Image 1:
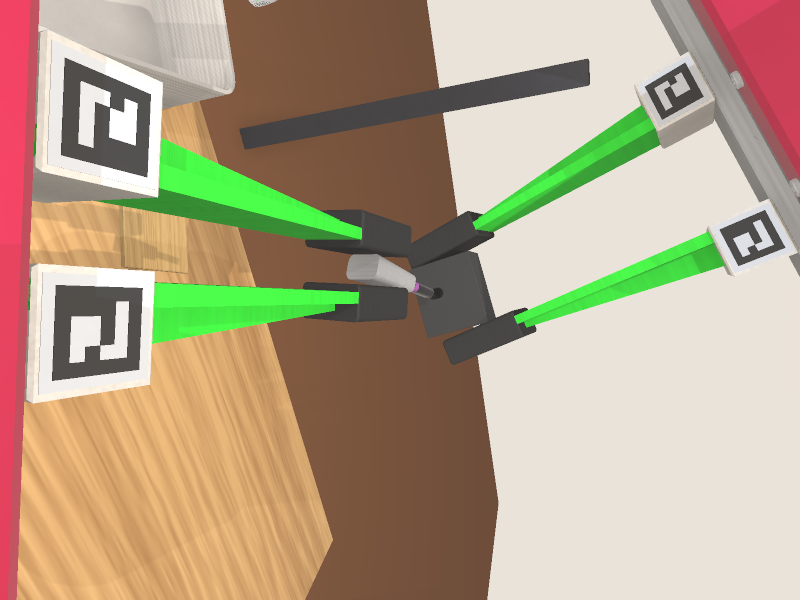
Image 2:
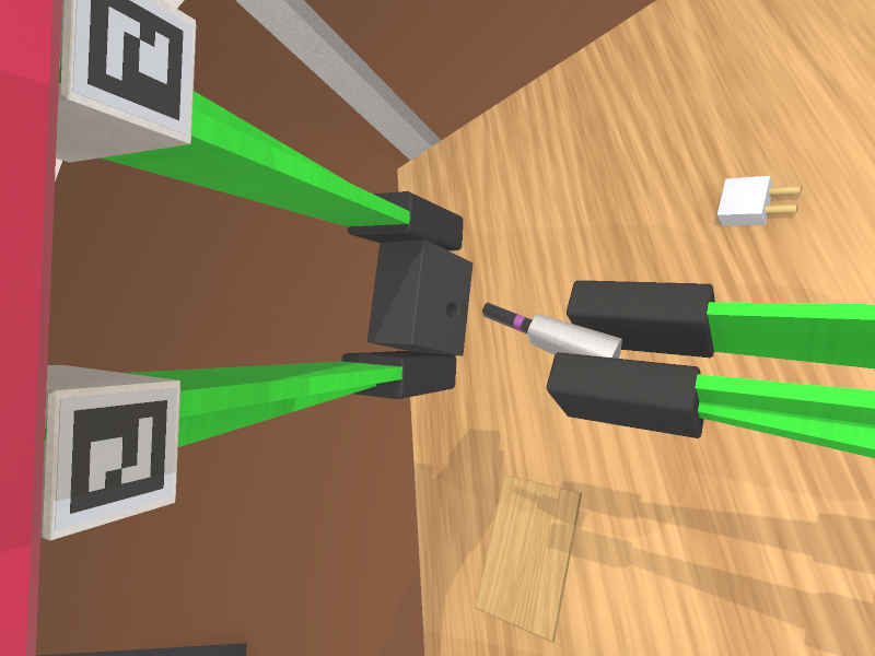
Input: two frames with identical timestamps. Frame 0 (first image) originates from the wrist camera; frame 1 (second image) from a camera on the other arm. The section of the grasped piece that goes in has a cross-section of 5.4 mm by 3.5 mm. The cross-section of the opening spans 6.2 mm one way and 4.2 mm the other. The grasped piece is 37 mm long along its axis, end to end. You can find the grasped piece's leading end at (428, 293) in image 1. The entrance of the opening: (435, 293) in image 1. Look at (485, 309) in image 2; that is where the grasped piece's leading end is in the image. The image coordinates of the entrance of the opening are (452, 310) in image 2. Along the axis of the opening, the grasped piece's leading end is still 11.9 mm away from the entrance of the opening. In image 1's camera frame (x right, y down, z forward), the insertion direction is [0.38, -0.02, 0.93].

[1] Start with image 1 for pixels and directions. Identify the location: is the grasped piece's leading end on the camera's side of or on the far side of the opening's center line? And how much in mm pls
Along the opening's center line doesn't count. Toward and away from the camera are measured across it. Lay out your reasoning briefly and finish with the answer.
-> Image 1: tip at (428, 293), opening at (435, 293)
Image 2: tip at (485, 309), opening at (452, 310)
Let g be the gap along the axis, d the offset away from image 1's camera, and s the offset downward in image 1
s ≈ -0.2 mm
In image 1 it looks 2.7 mm out along the axis: 0.32 g + 0.95 d = 2.7
In image 2 it looks 9.2 mm out along the axis: 0.83 g + 0.51 d + 0.24 s = 9.2
Solving: g = 11.8 mm, d = -1.1 mm
Answer: Camera's side, 1.1 mm

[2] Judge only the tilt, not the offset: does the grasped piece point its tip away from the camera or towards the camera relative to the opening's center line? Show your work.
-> Tip at (428, 293)
30 mm back along its center line: (376, 272)
If it were straight, that would be at (397, 294)
The difference has a component of 23.0 px away from the camera
At about 2.78 px/mm, that's 23.0 / 2.78 = 8.3 mm
Its back end leans asin(8.3 / 30) = 16° that way, so its tip points towards the camera
Answer: Towards

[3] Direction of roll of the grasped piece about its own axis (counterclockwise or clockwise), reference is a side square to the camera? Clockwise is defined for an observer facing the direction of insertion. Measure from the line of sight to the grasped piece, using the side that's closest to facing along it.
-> Counterclockwise

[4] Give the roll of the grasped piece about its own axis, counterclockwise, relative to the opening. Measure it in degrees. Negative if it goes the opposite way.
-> -19

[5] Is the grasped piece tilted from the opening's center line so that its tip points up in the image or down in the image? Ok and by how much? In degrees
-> Down, 14°

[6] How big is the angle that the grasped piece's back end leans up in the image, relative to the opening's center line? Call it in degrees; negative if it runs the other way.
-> 14
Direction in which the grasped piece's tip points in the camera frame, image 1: [0.61, 0.22, 0.76]
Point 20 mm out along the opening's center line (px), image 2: (513, 310)
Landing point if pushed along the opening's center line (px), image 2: (450, 309)
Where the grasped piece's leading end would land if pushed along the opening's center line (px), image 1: (438, 293)

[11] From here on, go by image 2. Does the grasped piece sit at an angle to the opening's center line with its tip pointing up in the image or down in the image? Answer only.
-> Up

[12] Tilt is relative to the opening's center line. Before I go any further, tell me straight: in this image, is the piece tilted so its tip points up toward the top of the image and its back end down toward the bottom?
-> Yes
